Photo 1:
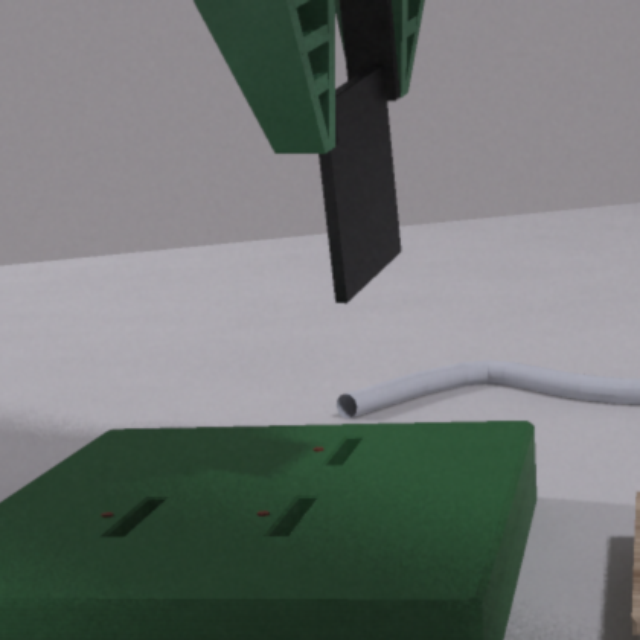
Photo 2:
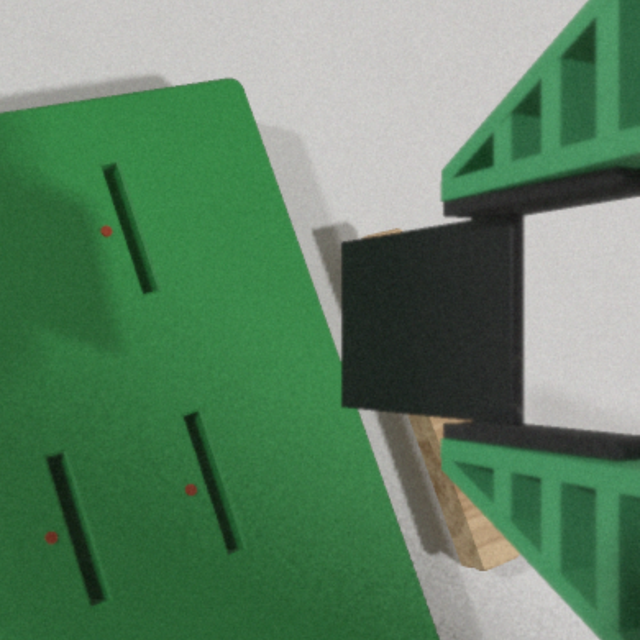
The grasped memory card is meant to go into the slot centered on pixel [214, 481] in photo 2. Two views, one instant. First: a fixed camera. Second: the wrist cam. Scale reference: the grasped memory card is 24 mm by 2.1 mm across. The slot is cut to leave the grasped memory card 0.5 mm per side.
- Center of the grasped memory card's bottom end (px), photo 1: (369, 277)
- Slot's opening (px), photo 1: (293, 514)
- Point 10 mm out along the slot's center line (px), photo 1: (289, 452)
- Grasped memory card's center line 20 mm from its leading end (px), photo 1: (357, 158)
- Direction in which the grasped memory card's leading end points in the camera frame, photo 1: [0.12, 0.91, 0.40]
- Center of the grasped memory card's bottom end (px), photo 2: (346, 324)
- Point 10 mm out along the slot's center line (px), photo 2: (240, 476)
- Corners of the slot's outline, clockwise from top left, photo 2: (184, 415), (199, 410), (245, 548), (230, 554)
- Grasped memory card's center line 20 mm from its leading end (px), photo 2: (443, 321)
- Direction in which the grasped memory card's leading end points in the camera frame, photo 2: [-0.37, 0.00, 0.93]
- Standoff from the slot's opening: 35.3 mm
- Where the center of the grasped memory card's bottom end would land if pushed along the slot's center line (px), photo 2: (239, 373)
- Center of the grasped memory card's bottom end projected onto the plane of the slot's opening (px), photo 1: (380, 488)

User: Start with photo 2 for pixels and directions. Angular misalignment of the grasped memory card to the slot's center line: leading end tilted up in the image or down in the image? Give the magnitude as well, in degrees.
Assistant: 14° up

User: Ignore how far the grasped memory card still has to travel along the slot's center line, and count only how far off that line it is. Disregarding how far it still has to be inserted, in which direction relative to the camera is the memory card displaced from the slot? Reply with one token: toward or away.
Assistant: away

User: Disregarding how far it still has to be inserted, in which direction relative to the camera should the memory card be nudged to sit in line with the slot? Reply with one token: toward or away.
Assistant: toward

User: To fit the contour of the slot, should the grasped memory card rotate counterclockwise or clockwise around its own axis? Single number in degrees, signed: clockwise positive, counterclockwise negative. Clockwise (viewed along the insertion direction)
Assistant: -14

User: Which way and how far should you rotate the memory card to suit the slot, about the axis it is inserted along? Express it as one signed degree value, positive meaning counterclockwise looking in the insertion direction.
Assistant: +14°

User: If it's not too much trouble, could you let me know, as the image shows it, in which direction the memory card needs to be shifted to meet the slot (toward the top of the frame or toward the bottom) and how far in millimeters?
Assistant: Toward the bottom of the frame, 16.6 mm
